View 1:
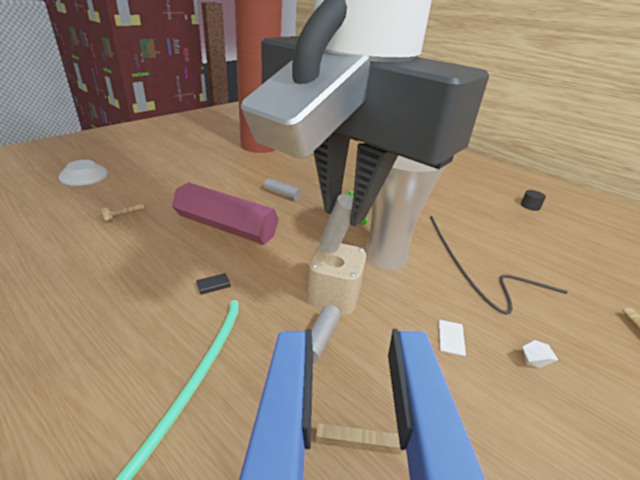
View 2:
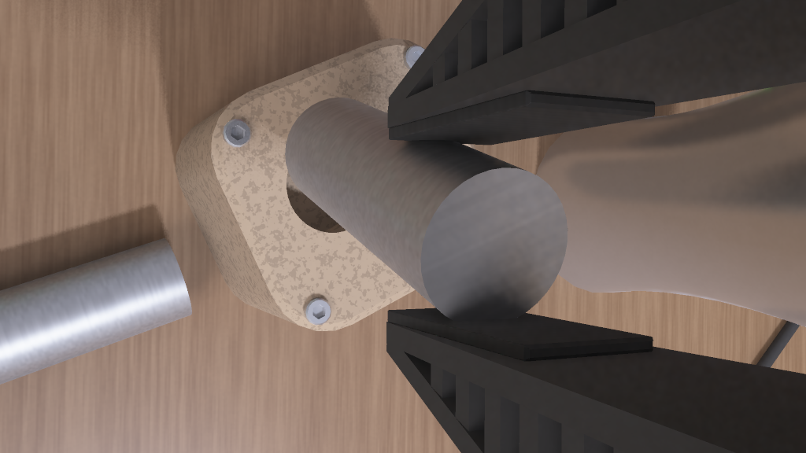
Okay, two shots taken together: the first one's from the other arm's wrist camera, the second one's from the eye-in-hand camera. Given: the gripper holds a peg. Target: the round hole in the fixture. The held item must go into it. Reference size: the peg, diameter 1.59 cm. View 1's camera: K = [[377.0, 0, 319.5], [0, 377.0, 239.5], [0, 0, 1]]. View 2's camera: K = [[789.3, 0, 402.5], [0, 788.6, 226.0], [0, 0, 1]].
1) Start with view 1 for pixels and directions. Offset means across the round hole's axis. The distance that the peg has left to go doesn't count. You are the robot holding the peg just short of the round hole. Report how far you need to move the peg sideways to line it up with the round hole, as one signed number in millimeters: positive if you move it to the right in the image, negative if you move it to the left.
+6.3 mm

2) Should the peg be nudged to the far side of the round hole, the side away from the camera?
Yes

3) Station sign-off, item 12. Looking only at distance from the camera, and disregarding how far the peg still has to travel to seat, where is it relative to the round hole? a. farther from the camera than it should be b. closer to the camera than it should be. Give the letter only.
b

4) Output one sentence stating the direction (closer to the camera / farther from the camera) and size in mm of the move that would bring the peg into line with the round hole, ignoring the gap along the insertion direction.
Move it 1.9 mm farther from the camera.

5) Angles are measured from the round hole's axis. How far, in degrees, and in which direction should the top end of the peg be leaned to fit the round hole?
13° to the left

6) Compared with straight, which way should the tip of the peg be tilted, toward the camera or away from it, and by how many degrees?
Toward the camera, 9°
